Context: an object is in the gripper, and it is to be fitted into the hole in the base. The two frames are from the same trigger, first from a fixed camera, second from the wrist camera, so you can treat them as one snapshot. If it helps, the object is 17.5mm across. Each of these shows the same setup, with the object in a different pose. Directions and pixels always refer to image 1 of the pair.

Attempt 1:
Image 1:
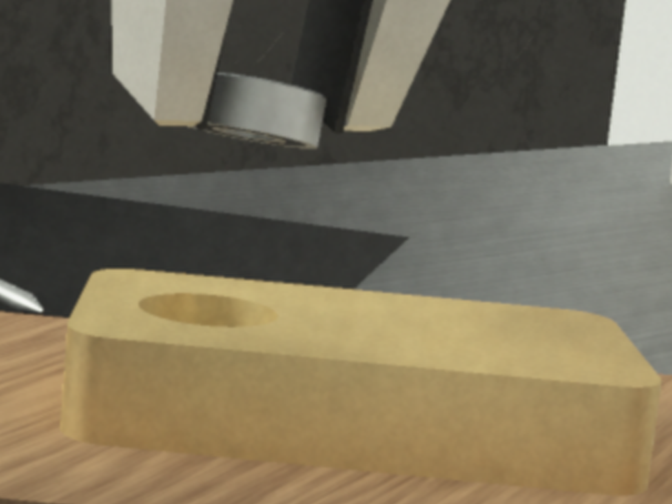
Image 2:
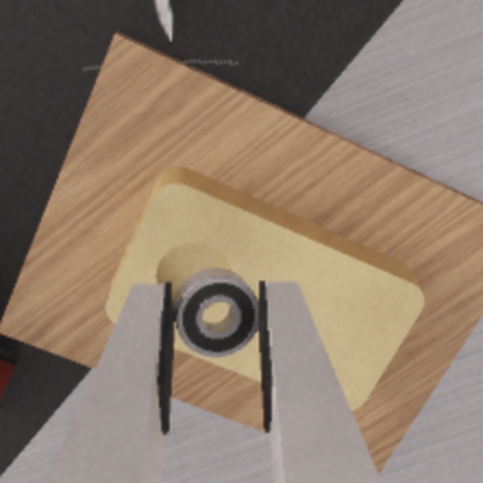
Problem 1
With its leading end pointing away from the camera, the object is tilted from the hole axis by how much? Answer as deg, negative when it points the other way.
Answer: -12
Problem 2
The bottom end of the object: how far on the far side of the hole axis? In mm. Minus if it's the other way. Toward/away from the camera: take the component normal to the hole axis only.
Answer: 5
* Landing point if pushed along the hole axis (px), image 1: (234, 303)
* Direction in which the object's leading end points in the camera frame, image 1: [-0.18, 0.98, -0.02]

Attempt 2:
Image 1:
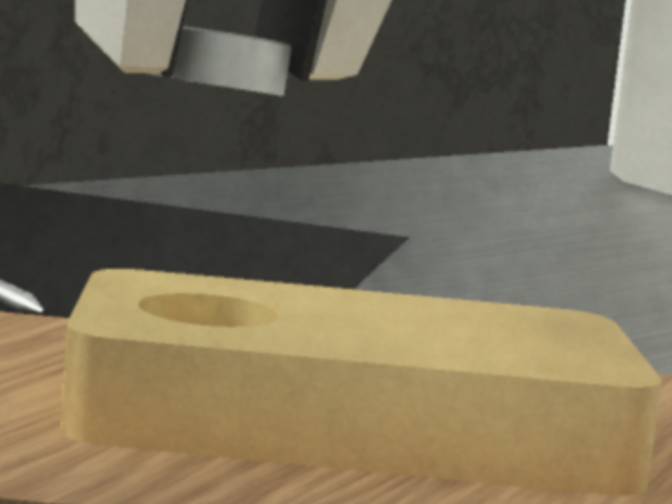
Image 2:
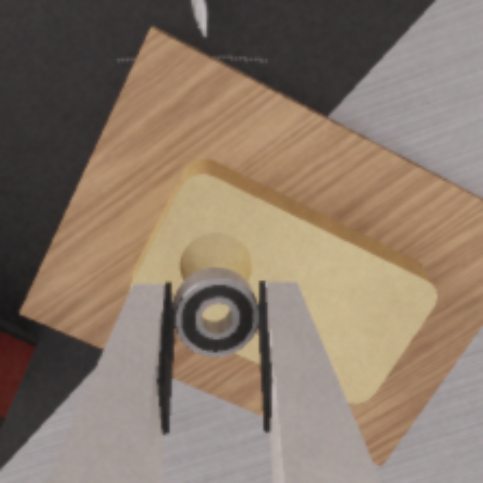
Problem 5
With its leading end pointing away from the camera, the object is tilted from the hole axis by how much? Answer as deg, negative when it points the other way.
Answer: -6
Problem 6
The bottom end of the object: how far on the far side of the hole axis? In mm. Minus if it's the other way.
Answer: 3
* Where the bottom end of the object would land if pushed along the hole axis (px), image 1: (195, 302)
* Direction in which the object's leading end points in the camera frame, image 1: [-0.16, 0.98, 0.08]

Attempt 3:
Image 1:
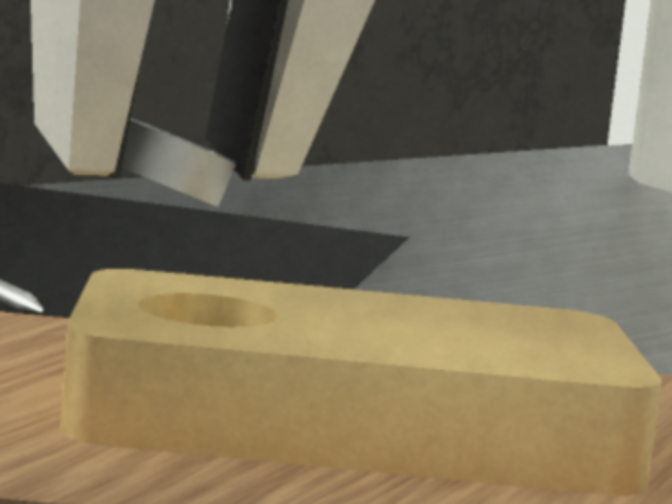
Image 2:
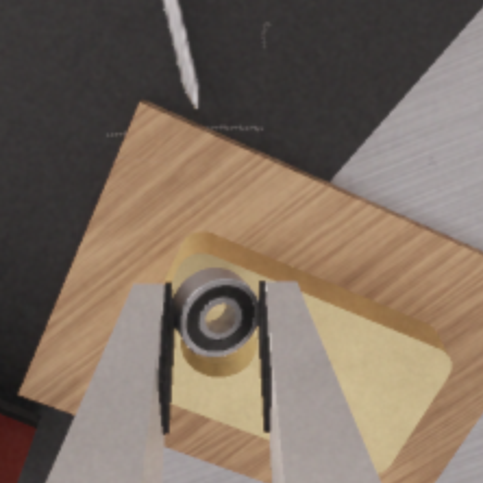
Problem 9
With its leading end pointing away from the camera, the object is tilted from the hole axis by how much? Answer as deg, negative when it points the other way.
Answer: -9
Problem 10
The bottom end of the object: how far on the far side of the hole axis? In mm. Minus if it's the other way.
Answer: 15
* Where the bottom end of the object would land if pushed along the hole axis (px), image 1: (149, 279)
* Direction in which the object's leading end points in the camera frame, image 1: [-0.38, 0.92, 0.03]
